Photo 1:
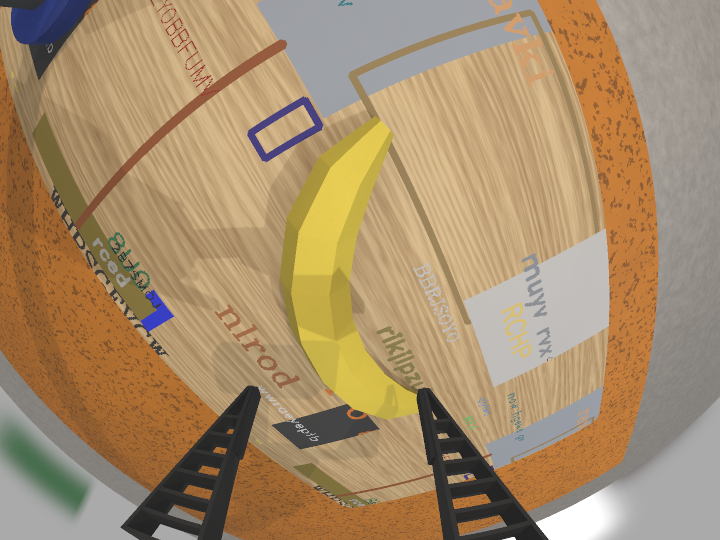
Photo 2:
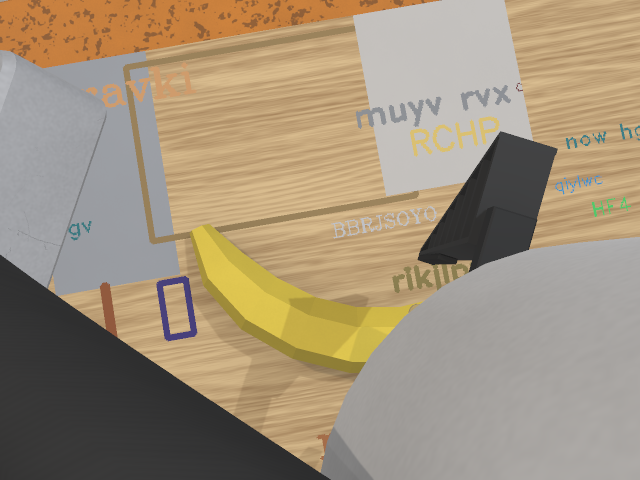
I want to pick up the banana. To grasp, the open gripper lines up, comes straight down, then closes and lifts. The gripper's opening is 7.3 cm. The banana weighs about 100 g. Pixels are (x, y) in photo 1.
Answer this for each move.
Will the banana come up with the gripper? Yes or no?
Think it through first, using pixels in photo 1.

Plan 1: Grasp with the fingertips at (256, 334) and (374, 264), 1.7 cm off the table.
Way in: clear.
The fingers overlap it by 1.2 cm from their tips.
They meet a corner or a slope.
That's too steep for friction to hold.
Answer: No
